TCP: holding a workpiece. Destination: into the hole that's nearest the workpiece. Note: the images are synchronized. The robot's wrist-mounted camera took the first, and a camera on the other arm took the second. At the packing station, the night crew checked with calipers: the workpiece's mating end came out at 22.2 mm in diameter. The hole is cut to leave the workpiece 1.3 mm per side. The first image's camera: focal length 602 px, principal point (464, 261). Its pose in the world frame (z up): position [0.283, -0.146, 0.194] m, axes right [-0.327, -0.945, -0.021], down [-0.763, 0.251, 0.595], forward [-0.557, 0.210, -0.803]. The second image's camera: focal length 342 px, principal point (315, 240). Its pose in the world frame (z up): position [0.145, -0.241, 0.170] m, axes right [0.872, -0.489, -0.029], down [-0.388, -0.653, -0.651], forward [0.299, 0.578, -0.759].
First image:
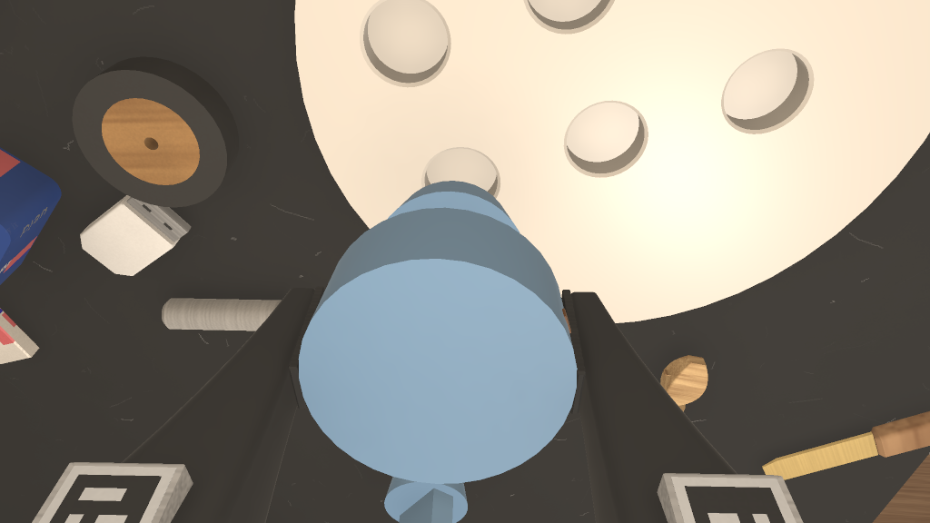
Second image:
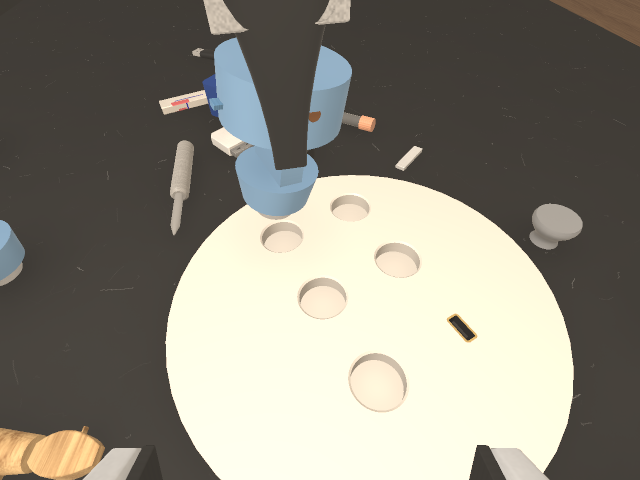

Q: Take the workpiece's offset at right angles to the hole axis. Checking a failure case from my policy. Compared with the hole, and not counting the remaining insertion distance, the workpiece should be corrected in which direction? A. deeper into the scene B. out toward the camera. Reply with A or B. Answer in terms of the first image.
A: B
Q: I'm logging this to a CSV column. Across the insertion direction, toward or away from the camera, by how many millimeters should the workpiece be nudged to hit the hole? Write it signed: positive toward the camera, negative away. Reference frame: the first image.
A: 1.6
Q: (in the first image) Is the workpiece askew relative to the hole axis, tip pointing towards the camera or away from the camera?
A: away
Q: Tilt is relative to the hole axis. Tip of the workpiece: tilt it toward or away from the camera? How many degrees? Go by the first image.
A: Toward, 10°
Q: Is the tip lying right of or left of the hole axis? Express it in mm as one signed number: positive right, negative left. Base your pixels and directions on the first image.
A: -1.5
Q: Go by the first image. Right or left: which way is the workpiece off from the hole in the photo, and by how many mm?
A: Left, 1.5 mm
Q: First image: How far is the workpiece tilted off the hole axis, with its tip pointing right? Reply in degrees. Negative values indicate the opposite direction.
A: +1
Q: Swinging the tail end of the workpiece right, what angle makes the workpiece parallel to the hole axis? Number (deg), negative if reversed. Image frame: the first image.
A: +1
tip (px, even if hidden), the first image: (453, 224)
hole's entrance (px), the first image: (460, 183)
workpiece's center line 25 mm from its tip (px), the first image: (450, 260)
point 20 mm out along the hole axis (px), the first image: (459, 214)
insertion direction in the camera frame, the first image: [0.02, -0.60, 0.80]
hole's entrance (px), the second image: (282, 235)
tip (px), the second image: (274, 206)
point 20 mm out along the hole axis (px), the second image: (278, 212)
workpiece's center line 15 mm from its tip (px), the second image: (276, 185)
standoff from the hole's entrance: 23.2 mm
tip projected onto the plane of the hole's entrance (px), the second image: (279, 234)
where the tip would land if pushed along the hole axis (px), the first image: (456, 187)
